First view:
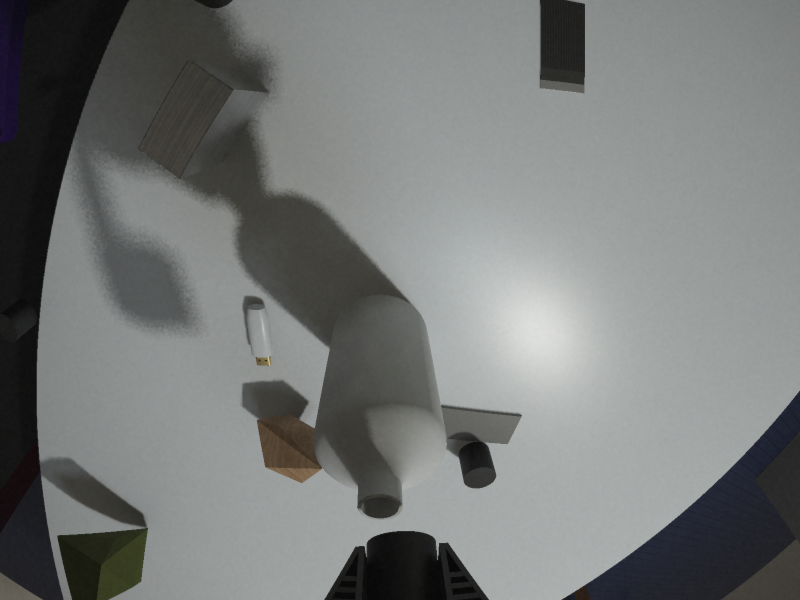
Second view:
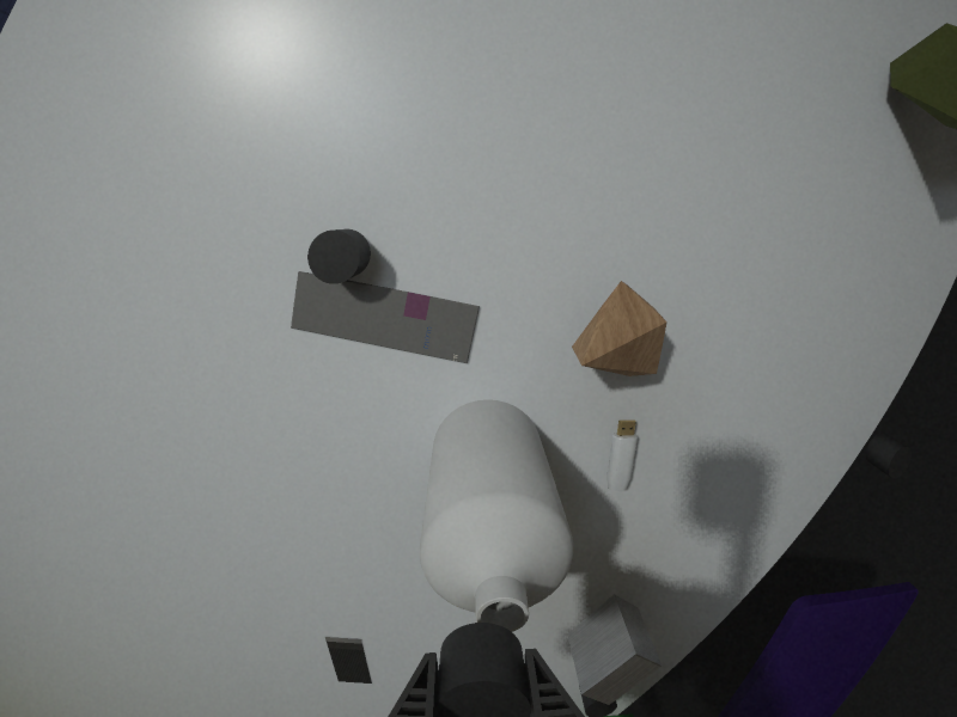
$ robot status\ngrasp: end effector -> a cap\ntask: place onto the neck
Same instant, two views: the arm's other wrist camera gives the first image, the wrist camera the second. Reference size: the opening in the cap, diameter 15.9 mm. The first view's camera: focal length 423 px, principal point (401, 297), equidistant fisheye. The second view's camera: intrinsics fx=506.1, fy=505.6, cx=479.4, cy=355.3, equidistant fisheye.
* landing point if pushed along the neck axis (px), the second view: (479, 617)
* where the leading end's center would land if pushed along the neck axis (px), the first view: (399, 507)
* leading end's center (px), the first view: (401, 543)
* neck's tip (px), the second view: (502, 616)
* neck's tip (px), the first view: (380, 508)
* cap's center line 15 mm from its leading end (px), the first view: (403, 590)
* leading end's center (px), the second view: (481, 653)

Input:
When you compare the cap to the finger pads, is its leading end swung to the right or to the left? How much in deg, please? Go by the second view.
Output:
right, 1°
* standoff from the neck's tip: 13.4 mm

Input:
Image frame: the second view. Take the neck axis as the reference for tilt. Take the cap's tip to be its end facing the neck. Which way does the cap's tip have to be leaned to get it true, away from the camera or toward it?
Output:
Toward

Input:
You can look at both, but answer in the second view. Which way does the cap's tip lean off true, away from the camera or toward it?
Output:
Away
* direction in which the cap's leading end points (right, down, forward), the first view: [-0.05, -0.59, 0.81]
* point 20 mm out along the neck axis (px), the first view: (380, 562)
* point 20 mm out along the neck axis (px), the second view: (507, 672)
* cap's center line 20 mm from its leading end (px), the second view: (482, 707)

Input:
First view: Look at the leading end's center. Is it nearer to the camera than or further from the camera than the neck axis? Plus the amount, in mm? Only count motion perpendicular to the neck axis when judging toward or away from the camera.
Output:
further, 0.1 mm
